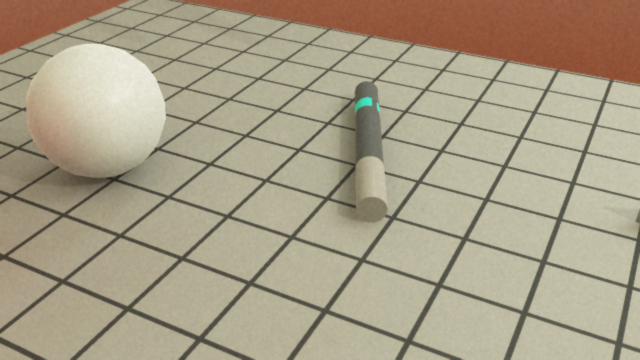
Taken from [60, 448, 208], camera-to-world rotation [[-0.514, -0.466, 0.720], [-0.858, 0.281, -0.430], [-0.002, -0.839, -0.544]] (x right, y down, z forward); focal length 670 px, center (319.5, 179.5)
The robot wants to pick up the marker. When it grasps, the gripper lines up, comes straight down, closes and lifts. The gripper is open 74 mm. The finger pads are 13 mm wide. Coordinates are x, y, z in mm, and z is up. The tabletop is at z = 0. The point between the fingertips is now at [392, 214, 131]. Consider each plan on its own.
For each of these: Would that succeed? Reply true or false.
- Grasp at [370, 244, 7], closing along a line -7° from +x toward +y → false
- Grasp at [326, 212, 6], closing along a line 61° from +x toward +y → false
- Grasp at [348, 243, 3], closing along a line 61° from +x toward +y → true
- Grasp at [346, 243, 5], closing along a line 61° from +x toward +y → true
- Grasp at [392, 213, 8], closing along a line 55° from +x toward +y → true
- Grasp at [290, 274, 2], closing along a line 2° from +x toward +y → false
